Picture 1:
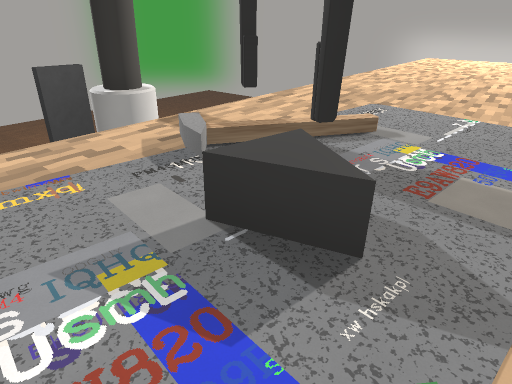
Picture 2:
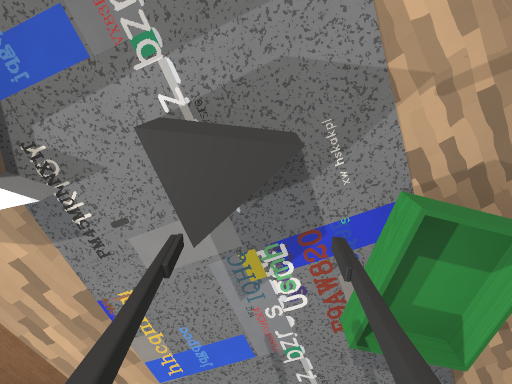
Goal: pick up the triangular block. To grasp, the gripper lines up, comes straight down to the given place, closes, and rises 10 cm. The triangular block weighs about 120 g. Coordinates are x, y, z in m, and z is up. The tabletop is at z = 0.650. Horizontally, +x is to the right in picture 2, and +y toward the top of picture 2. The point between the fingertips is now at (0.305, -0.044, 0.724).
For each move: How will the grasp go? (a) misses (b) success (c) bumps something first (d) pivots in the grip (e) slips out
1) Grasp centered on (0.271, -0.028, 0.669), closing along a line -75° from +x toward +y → b
